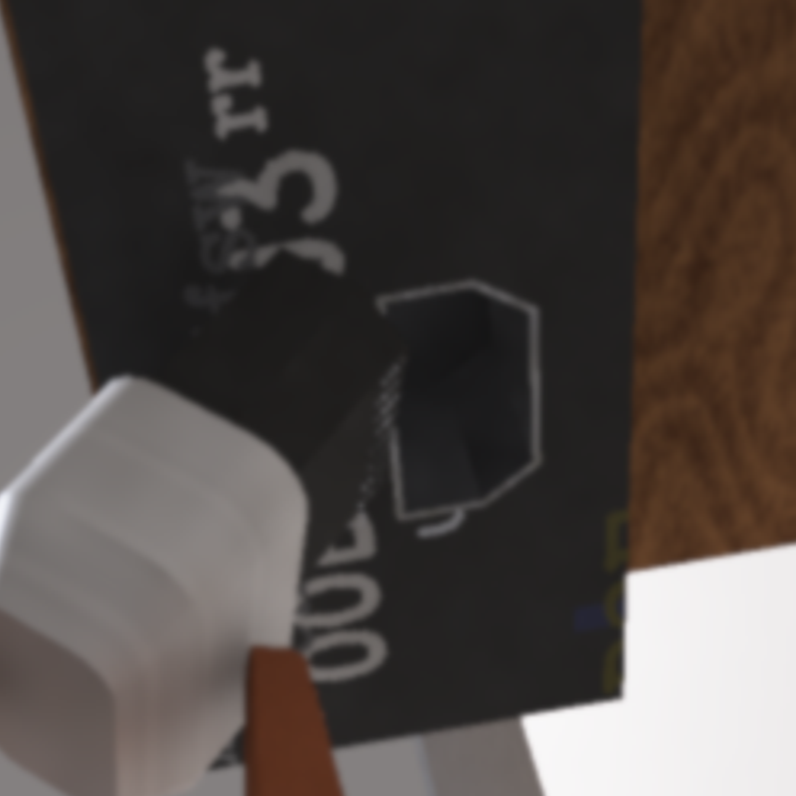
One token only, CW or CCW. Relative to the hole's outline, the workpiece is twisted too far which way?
CW

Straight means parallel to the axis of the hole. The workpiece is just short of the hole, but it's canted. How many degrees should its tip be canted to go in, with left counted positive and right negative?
+40°

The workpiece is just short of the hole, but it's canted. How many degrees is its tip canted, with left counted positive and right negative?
-40°

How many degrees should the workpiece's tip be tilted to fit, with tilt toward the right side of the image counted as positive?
-40°

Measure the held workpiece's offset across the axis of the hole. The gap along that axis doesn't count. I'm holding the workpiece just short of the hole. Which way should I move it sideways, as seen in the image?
Right.

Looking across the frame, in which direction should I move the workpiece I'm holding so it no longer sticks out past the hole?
To the right.

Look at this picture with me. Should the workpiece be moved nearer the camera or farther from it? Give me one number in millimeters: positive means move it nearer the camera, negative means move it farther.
-12.0 mm

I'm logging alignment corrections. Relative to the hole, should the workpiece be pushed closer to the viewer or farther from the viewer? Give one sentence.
It should be pushed farther from the viewer.

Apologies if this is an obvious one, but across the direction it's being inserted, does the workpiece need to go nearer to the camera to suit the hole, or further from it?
further
